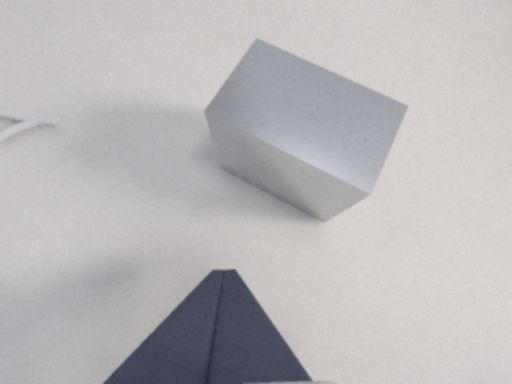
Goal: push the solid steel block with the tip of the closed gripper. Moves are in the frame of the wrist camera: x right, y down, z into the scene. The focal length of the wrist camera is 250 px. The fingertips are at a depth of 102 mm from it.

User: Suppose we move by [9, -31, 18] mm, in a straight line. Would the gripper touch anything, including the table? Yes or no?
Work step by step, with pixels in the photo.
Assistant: Path of the gripper's tip: [224, 272] to [247, 194]
Height above the table: 30 mm to 22 mm
Nothing is in the way.
Answer: No
